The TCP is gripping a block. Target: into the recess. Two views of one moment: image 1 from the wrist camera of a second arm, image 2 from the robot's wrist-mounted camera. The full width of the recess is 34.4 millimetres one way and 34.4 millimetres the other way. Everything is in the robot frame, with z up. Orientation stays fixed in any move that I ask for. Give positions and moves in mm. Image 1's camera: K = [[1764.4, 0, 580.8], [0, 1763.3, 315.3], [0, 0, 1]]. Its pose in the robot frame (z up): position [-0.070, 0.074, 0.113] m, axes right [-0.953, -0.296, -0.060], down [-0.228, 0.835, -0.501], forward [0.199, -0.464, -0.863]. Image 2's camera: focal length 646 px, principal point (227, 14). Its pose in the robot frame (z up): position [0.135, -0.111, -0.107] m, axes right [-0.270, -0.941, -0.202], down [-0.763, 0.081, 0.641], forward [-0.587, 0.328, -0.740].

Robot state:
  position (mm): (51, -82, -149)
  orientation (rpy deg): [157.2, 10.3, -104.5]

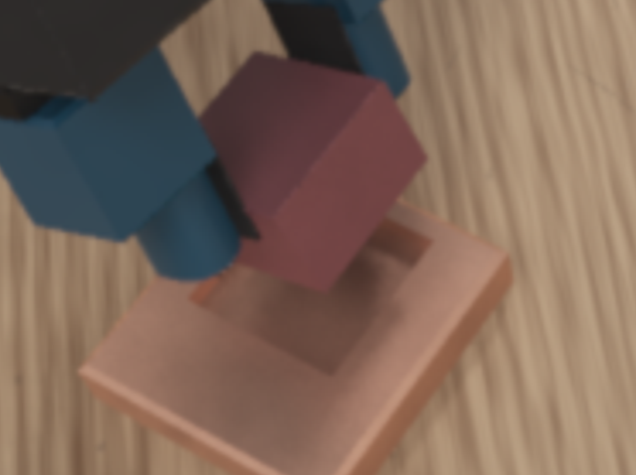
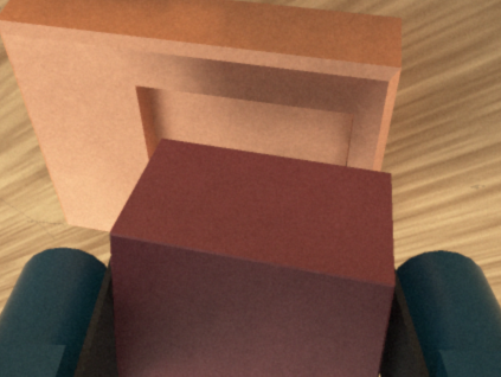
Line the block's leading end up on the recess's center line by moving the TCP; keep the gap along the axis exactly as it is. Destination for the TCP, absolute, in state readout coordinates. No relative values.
(52, -76, -149)
